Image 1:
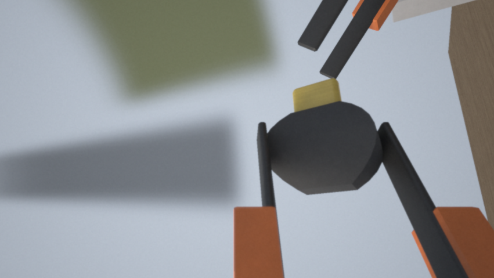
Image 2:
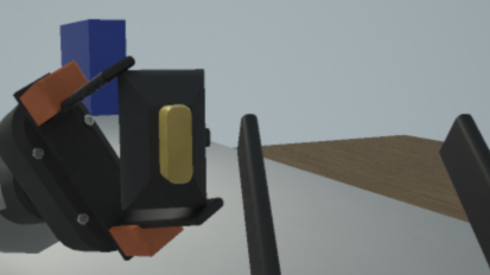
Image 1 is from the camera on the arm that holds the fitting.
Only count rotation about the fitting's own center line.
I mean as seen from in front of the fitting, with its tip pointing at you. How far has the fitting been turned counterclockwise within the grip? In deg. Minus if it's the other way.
-31

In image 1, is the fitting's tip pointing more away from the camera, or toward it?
away

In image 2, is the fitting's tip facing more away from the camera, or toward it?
toward
